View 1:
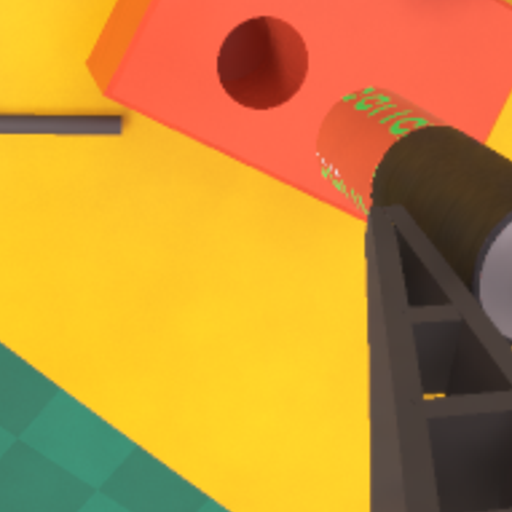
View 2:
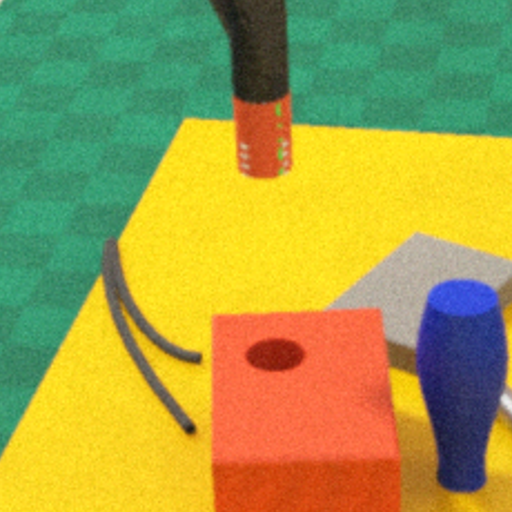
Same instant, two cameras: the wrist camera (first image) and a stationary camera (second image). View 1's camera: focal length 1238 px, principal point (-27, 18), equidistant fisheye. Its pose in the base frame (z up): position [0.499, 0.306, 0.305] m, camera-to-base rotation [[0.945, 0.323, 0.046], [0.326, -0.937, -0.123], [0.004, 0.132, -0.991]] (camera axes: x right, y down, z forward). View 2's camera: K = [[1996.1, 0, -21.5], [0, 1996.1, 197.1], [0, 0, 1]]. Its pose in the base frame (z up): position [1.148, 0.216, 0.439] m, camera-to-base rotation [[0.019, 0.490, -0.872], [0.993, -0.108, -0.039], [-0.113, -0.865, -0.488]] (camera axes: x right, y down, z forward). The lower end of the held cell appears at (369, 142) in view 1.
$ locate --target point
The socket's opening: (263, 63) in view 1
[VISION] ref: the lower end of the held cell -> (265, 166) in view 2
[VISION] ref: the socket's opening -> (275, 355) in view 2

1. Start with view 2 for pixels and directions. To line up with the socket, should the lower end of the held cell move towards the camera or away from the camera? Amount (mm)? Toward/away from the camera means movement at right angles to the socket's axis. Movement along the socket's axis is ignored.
0 mm
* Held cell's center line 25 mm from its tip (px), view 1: (423, 183)
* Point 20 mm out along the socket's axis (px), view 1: (285, 79)
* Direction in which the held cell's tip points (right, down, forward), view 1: [-0.01, -0.14, 0.99]
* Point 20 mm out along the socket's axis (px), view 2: (273, 306)
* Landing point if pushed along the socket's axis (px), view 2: (274, 355)
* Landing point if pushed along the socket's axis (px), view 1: (263, 64)
